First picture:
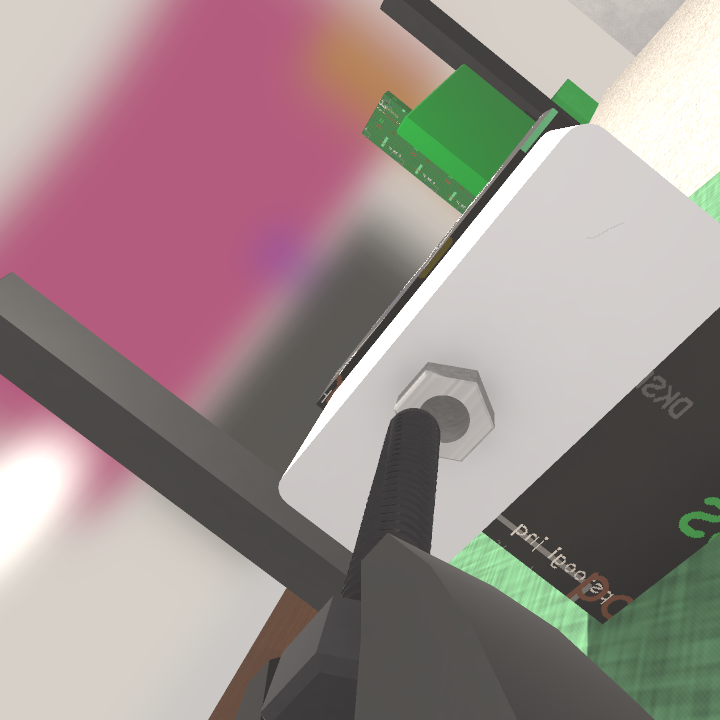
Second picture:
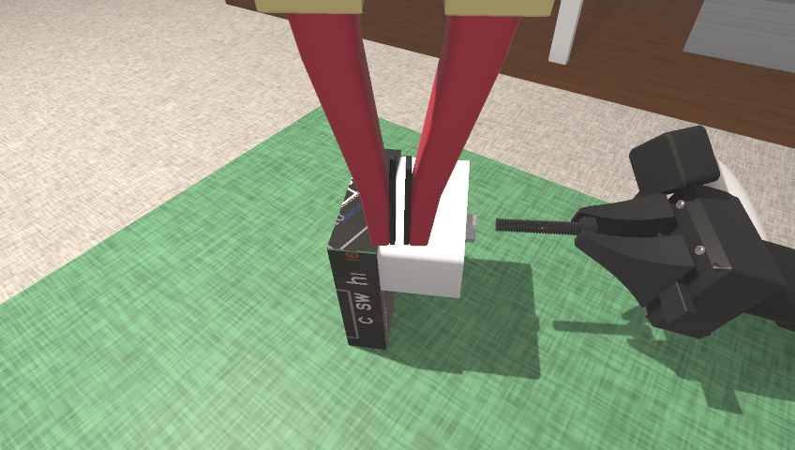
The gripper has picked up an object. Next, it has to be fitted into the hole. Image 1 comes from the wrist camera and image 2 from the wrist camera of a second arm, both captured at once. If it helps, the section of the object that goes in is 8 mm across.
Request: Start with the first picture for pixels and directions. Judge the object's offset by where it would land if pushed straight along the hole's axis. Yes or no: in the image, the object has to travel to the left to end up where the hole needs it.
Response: No

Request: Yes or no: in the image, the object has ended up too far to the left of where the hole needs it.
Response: Yes

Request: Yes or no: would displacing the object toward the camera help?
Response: No

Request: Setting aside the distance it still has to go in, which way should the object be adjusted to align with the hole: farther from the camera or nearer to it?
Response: Farther

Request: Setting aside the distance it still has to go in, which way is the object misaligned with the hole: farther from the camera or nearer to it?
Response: Nearer

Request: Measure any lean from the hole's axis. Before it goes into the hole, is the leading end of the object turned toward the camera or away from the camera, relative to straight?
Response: away

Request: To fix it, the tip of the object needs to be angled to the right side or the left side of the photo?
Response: It needs to be angled to the right side.

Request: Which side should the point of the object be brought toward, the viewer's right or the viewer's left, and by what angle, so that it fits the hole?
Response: The viewer's right, 1.8°
